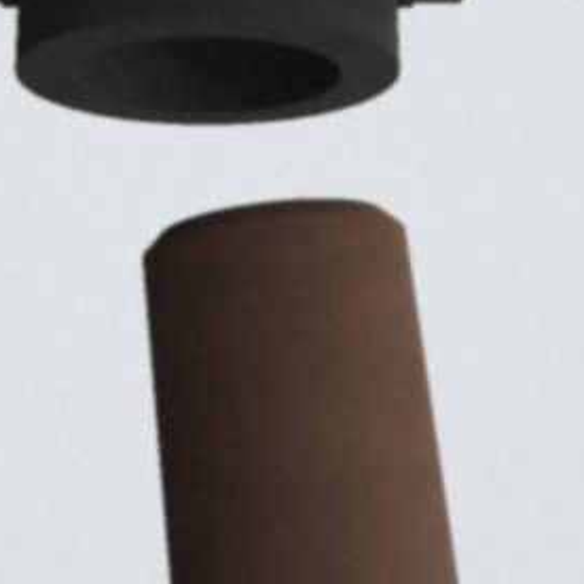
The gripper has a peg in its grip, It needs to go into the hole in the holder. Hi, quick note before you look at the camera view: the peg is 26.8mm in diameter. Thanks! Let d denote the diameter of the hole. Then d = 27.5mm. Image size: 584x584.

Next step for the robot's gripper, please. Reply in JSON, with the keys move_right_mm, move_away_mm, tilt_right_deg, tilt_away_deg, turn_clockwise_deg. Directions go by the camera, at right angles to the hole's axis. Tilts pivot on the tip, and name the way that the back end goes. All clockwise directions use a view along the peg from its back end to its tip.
{"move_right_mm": -6.4, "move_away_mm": -3.3, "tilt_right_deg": -6, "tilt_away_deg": 2, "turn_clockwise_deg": 0}
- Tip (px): x=271, y=225
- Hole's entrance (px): x=207, y=78
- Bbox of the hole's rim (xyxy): [73, 37, 341, 112]
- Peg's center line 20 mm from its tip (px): x=294, y=427
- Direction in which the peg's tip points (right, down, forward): [-0.10, -0.94, 0.32]
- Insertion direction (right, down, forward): [0.00, -0.96, 0.29]
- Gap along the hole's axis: 14.7 mm
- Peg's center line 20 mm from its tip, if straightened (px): x=274, y=429
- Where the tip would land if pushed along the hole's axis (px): x=269, y=86
